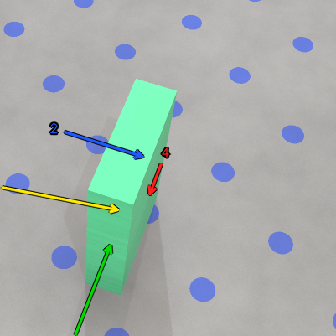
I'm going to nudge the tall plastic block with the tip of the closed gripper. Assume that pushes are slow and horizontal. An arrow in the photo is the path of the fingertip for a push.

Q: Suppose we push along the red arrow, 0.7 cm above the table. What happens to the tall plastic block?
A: It slides along with almost no turn.
